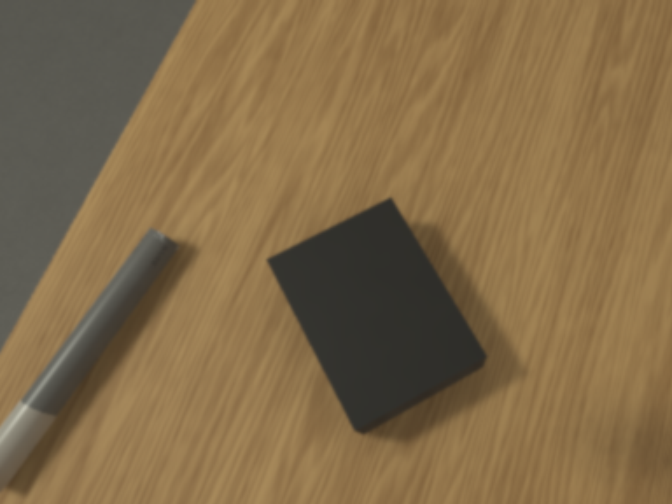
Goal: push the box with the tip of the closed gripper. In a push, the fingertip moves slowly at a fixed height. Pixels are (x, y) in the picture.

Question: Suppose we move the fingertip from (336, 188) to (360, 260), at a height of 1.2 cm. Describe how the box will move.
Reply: It slides along with almost no turn.
